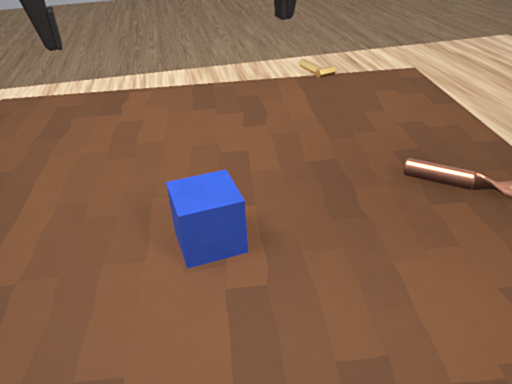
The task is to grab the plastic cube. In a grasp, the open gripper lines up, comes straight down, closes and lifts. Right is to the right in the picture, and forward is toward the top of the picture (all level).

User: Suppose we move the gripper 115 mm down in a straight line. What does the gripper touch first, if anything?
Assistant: The table
